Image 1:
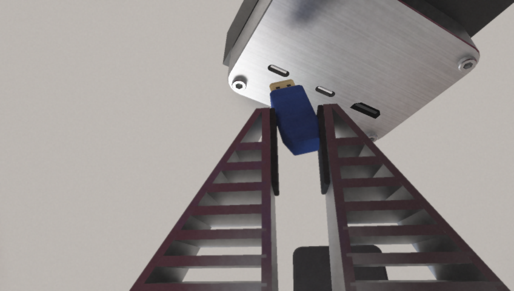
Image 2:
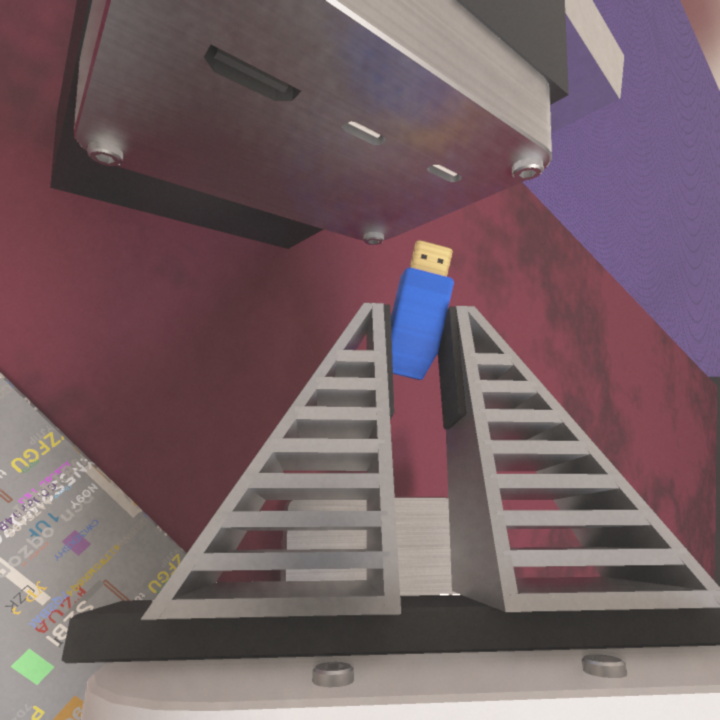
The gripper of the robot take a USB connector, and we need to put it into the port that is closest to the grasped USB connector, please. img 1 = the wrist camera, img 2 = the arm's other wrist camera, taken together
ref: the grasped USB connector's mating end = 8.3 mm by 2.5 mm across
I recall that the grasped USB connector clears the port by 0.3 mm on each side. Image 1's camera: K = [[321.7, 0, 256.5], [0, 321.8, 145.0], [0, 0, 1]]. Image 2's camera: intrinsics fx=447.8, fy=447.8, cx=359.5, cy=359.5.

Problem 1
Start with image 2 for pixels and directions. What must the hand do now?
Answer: Tilt the USB connector's rear end 13.1° right, pivoting on its tip. Roll it 33.8° clockwise, as seen from its rear end. Shift the USB connector 2.3 mm right and 5.2 mm towards the camera. Then guide it straight in.
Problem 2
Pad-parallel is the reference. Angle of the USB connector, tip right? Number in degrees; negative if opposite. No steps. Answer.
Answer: 12.5
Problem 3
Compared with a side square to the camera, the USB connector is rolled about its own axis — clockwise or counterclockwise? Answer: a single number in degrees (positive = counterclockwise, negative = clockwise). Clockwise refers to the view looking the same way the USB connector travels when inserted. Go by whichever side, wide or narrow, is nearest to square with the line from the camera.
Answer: -9.2
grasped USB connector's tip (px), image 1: [281, 83]
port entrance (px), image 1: [278, 70]
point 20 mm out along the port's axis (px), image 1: [279, 109]
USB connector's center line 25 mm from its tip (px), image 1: [302, 136]
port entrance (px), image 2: [444, 173]
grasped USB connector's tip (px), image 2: [434, 245]
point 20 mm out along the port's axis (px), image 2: [445, 267]
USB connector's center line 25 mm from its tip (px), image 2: [408, 357]
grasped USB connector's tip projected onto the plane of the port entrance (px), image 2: [433, 186]
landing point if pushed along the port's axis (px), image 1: [280, 58]
